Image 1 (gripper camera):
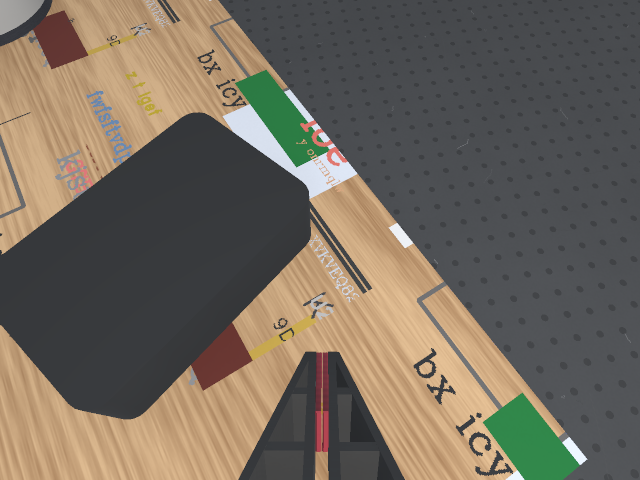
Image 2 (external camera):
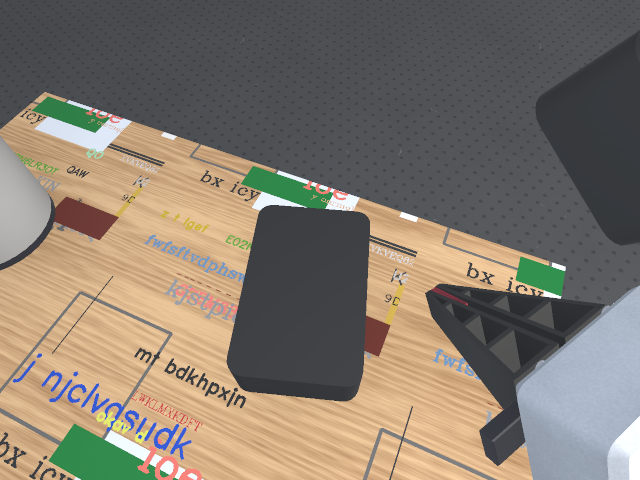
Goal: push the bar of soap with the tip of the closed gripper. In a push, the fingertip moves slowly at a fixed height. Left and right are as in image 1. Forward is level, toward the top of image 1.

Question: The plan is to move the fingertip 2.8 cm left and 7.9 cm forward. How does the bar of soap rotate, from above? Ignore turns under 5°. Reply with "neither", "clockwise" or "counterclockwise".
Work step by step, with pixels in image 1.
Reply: The push goes from (322, 370) to (247, 158).
In image 1, it goes mostly up.
The center of mass is at (165, 254).
The push's line passes right of the center of mass.
Pushing up, right of the center of mass, turns it counterclockwise.
Answer: counterclockwise

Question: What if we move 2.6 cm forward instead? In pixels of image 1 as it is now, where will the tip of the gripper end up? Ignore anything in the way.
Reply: (321, 289)

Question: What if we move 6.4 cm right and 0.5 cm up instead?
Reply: (543, 367)

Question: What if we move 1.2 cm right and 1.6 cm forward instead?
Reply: (361, 319)

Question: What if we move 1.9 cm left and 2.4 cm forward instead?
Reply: (264, 295)

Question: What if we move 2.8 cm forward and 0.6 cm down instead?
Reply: (321, 288)

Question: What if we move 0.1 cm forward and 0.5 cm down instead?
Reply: (322, 371)
